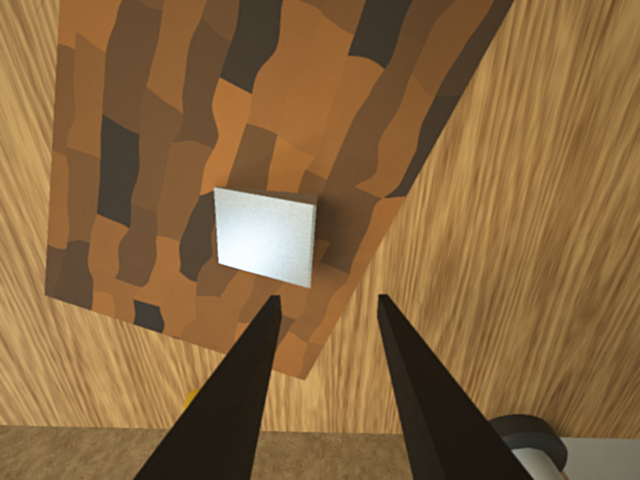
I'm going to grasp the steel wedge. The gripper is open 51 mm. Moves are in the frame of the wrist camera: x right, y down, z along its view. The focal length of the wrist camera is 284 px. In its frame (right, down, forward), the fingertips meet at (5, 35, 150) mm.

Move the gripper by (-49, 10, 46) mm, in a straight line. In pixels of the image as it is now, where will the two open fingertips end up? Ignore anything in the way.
(219, 303) and (292, 303)

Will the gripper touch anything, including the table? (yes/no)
no
